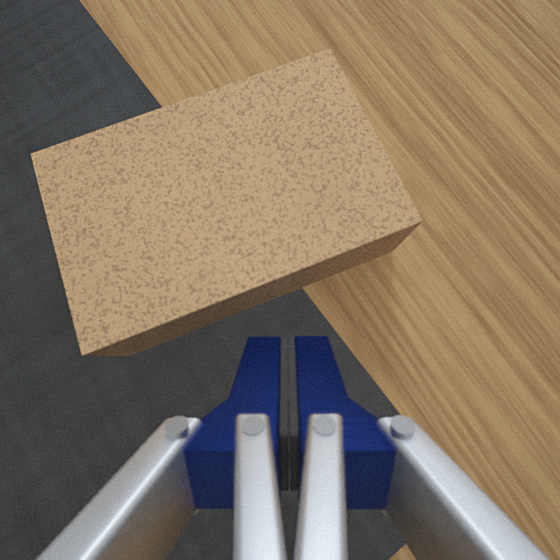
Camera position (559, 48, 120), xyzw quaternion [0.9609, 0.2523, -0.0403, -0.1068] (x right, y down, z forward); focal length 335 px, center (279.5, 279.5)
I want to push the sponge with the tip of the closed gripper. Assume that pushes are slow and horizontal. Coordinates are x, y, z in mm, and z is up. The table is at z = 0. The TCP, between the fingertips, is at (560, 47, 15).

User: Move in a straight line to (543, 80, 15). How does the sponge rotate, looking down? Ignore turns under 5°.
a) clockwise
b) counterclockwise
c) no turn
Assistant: b

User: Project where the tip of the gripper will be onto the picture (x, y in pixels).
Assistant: (293, 244)

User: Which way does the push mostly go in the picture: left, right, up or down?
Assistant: up

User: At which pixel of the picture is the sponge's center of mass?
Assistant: (227, 206)

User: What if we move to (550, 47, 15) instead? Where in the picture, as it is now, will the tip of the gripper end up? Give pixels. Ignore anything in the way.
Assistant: (259, 344)

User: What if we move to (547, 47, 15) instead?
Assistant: (252, 340)
